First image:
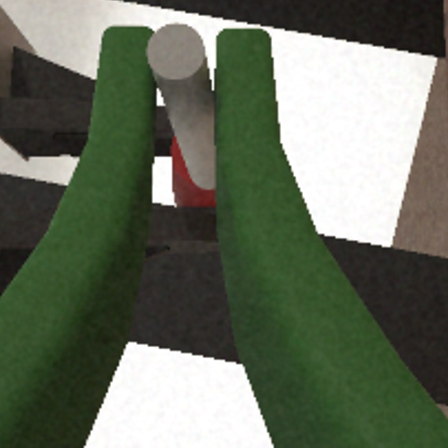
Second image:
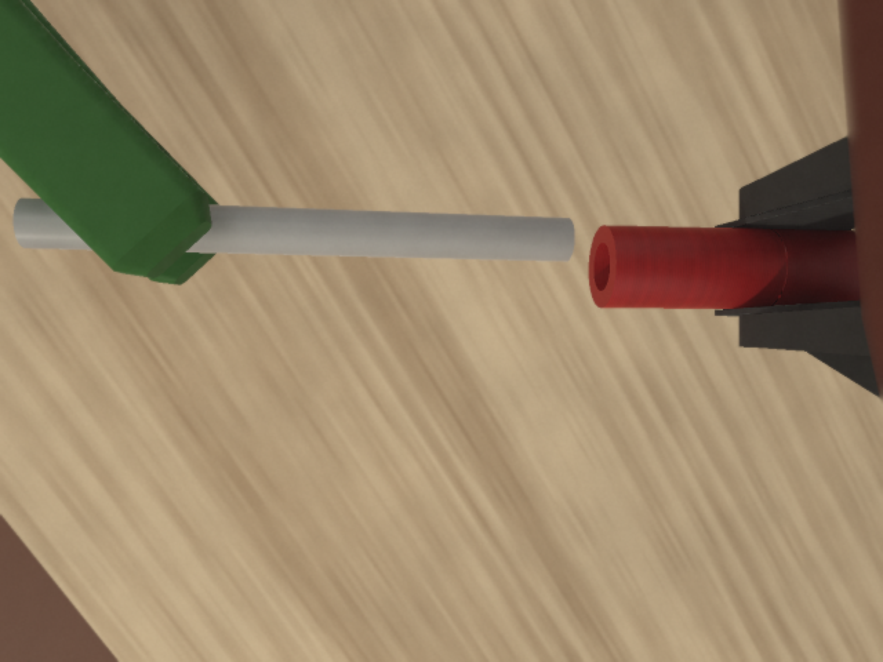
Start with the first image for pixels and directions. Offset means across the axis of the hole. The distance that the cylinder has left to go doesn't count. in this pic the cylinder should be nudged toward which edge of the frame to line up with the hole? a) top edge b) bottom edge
a

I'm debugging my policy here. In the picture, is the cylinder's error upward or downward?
Downward

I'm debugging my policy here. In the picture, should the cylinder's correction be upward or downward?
Upward

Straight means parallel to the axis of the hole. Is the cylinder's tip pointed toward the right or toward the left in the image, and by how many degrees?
Toward the right, 4°
